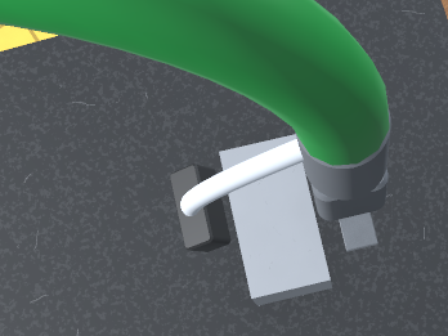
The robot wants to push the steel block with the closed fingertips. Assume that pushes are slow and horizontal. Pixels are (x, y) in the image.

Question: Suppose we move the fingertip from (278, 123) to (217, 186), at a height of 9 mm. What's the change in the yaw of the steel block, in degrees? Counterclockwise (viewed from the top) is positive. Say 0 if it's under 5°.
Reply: 26
